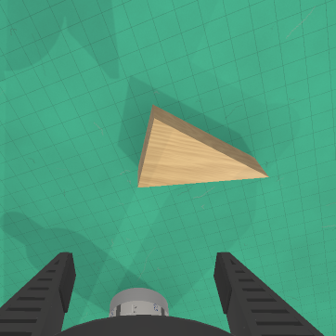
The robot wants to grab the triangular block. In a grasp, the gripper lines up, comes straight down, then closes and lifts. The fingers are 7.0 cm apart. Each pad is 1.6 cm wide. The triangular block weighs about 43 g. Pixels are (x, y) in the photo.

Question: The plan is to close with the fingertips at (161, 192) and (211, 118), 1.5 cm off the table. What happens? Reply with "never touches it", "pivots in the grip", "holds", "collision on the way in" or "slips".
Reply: holds
